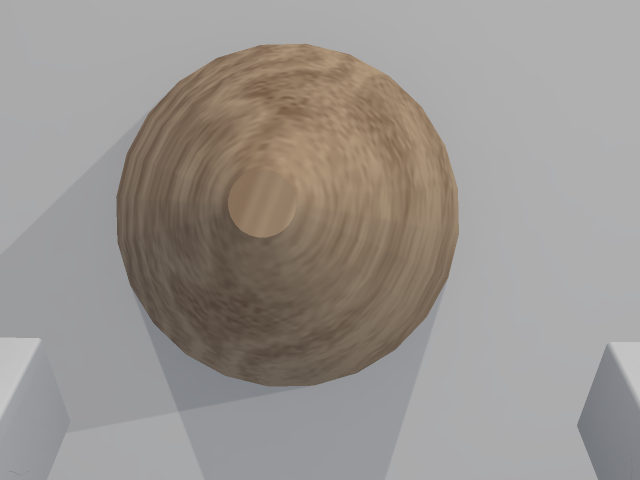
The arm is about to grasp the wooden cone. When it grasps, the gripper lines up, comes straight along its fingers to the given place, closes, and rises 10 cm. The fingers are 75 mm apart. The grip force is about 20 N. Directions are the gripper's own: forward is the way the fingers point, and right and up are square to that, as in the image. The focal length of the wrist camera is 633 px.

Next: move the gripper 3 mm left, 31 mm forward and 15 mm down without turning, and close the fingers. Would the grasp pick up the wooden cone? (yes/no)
no

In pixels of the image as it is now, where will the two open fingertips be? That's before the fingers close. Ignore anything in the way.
(114, 314) and (500, 317)

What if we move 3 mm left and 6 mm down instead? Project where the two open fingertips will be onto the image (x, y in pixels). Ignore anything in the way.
(46, 410) and (560, 414)

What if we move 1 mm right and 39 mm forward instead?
(130, 226) and (524, 228)
